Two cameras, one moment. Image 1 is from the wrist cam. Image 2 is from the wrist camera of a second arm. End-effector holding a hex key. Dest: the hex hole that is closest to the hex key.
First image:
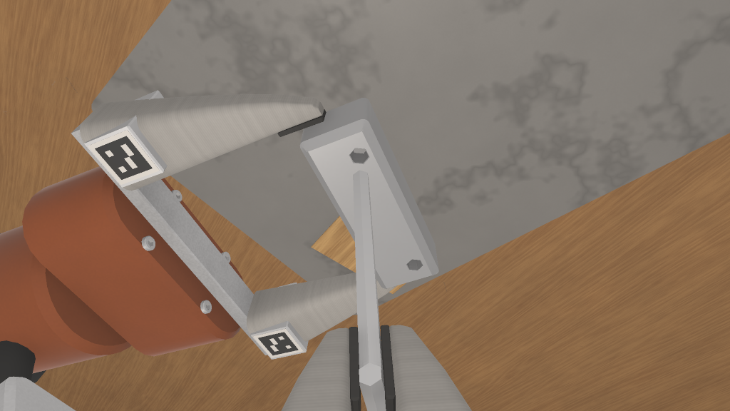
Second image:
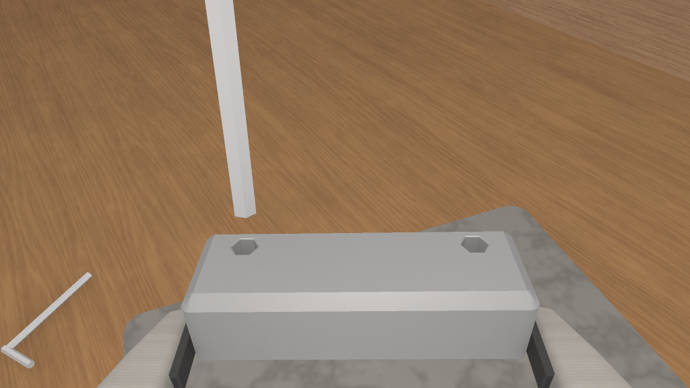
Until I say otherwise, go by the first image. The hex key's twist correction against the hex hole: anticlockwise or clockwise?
The twist correction is anticlockwise.
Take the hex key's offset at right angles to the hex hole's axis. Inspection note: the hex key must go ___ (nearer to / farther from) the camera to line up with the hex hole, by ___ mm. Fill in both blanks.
Nearer to, 1.2 mm
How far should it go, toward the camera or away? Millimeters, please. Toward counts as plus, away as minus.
+1.2 mm
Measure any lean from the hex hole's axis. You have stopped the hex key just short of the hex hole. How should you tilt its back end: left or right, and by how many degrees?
Left, 2.7°
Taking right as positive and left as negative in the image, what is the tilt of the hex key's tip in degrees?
-2.7°
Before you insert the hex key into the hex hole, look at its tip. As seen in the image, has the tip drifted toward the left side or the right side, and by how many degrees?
The left side, 2.7 degrees
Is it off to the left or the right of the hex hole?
right
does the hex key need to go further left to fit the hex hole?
yes
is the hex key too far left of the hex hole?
no
